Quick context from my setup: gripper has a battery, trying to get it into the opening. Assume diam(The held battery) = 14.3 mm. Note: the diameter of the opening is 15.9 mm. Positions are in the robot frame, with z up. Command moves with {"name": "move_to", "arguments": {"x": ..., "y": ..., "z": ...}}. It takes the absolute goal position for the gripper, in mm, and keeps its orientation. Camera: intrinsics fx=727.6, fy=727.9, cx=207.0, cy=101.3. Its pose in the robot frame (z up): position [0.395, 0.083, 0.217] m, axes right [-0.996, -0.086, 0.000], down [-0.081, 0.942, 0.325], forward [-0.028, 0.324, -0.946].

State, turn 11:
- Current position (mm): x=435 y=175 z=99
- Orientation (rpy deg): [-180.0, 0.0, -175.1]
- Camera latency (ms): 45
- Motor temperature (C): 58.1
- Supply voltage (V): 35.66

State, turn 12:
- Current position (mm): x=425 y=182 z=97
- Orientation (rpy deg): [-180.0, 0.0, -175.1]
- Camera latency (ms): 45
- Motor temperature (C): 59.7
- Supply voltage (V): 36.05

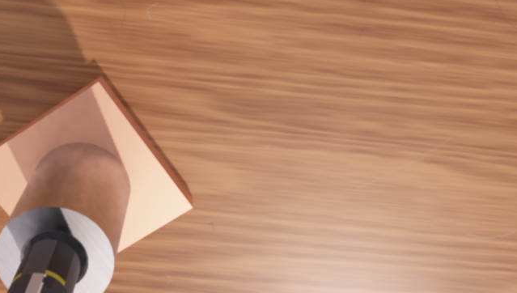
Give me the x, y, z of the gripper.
x=425 y=182 z=97
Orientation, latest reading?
[-180.0, 0.0, -175.1]
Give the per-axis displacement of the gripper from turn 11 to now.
x=-10 y=7 z=-2
